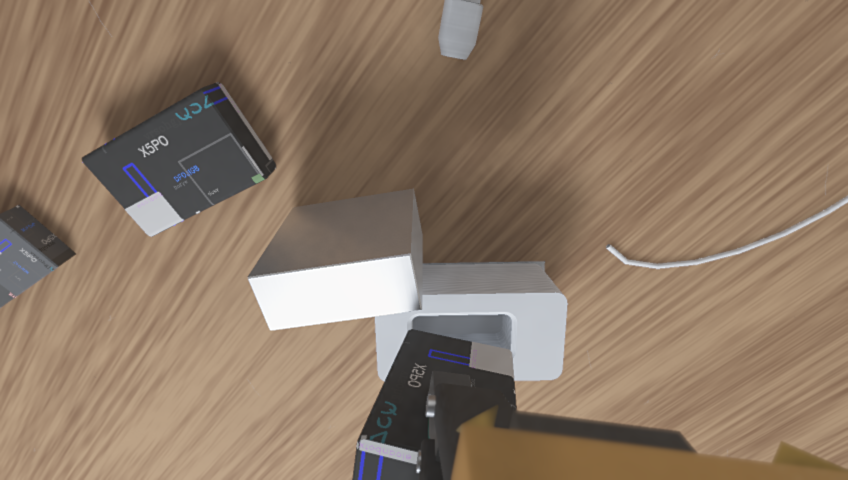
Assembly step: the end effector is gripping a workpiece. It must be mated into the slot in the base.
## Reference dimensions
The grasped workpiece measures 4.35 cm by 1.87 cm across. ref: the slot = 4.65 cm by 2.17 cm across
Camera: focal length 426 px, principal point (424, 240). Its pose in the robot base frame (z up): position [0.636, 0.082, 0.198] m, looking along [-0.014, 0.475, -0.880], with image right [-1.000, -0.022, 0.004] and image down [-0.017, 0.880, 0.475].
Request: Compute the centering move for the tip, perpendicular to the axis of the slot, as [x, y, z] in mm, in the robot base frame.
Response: [-4.4, 2.1, 0.5]

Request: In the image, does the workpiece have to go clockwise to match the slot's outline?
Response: No.

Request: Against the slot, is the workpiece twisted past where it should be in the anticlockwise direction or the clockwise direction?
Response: clockwise

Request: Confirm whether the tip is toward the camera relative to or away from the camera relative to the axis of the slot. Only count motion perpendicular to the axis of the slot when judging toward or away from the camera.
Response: Toward

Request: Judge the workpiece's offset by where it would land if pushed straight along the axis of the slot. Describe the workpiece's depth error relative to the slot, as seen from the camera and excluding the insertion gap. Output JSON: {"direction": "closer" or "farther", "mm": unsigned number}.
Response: {"direction": "closer", "mm": 3.0}

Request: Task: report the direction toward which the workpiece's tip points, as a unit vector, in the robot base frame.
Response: [-0.17, 0.26, -0.95]

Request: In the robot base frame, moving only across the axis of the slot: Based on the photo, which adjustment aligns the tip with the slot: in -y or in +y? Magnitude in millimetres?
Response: +y, 2.1 mm

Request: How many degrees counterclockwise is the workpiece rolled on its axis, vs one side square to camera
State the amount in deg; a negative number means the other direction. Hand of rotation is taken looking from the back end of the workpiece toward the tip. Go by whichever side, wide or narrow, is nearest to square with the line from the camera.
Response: 0

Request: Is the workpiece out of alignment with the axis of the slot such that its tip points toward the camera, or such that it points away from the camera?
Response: Away

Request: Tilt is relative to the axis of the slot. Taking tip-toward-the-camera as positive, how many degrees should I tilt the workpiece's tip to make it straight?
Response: 4 degrees

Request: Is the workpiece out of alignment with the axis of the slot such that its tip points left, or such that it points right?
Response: Right

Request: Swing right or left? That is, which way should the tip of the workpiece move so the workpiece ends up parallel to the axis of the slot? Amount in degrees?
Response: Left, 9°

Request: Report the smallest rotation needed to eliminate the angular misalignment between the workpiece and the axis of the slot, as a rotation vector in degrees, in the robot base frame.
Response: [-2, -9, -2]

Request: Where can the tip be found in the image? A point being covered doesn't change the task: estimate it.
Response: (456, 358)

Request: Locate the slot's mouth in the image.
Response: (461, 338)

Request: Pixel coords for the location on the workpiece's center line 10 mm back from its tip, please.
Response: (453, 371)

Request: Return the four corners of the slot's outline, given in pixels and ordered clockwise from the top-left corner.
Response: (410, 317), (513, 315), (511, 358), (412, 360)

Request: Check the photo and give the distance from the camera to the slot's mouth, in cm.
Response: 20.3 cm

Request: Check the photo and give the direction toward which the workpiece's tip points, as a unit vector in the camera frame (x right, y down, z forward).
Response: [0.16, -0.22, 0.96]

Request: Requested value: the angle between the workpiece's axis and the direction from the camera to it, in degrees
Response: 29°

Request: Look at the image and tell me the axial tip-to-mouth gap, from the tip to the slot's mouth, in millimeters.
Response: 21.6 mm

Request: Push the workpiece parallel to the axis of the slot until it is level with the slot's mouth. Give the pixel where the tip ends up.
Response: (452, 333)

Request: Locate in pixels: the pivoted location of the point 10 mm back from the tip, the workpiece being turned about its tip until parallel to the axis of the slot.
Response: (457, 372)
